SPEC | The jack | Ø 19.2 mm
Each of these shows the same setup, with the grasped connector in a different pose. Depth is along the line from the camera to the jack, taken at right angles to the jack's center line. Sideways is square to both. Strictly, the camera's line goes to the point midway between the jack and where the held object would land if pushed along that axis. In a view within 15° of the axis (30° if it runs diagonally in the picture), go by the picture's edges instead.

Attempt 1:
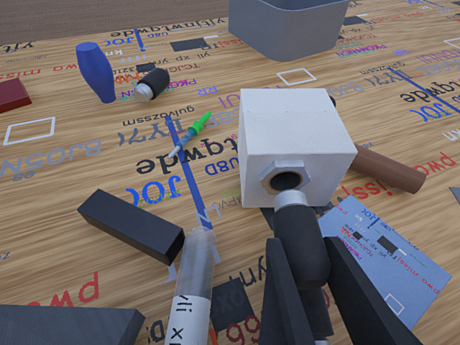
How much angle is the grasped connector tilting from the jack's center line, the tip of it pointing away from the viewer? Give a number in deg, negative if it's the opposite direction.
0
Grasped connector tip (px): (288, 195)
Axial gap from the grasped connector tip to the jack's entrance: 10.5 mm

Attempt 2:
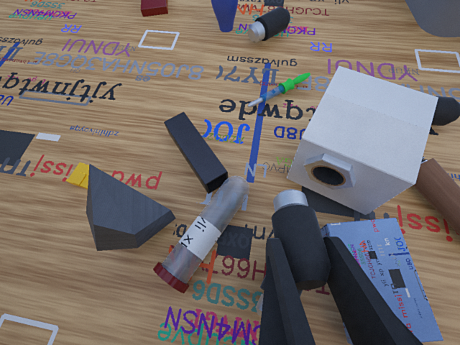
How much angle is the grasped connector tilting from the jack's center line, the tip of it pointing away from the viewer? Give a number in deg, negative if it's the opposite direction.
14
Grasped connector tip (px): (288, 195)
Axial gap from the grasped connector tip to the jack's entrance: 26.4 mm

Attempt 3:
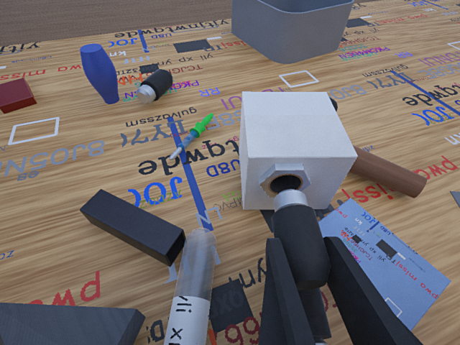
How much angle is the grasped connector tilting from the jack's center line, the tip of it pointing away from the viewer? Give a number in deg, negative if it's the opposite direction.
0
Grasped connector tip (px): (288, 195)
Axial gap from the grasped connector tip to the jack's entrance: 9.8 mm

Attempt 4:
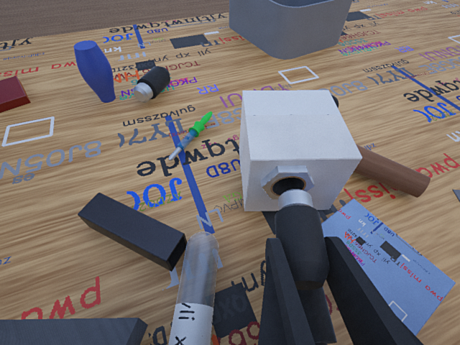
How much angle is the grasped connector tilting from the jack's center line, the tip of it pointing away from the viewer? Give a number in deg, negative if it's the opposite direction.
2
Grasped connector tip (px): (294, 195)
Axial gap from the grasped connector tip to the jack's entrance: 6.9 mm

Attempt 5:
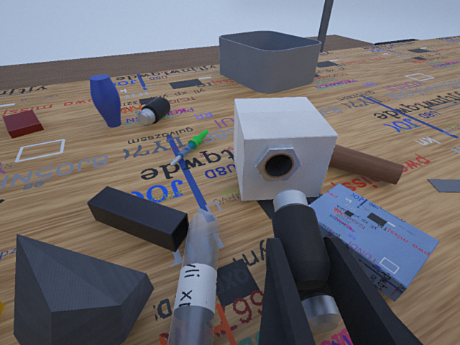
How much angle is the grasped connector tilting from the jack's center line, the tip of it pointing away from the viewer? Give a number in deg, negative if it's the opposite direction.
-9
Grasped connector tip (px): (288, 195)
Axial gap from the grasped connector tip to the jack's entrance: 31.2 mm

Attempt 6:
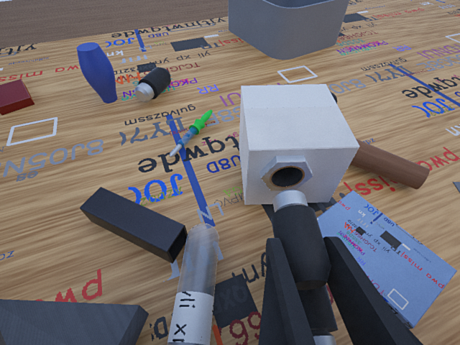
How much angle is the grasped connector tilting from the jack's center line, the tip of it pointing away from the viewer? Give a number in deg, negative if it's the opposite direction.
0
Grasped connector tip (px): (287, 195)
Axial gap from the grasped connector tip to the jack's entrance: 12.2 mm

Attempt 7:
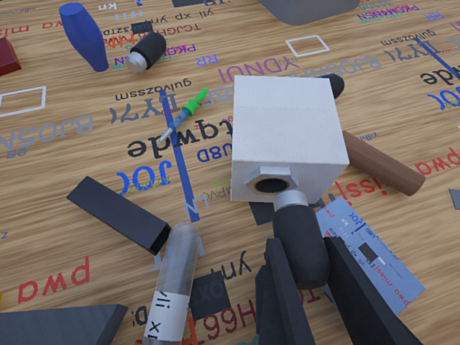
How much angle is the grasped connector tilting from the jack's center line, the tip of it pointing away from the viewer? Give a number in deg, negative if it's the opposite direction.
10
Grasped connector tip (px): (288, 195)
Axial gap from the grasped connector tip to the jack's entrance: 5.8 mm

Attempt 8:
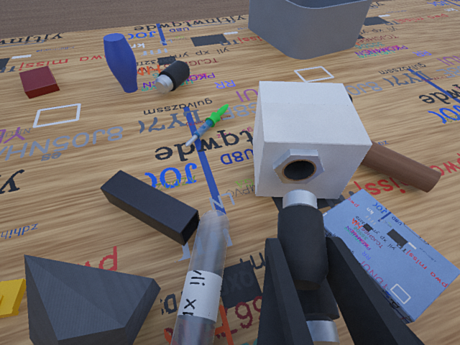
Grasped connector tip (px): (299, 195)
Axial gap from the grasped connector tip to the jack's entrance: 19.4 mm
